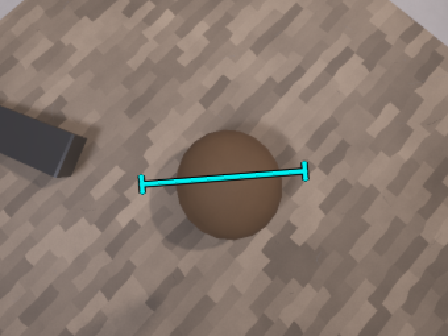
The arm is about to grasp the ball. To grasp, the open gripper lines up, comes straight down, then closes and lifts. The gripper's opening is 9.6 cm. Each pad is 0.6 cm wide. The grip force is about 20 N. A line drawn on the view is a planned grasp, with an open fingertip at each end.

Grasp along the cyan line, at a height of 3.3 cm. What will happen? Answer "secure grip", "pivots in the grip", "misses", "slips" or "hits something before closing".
secure grip
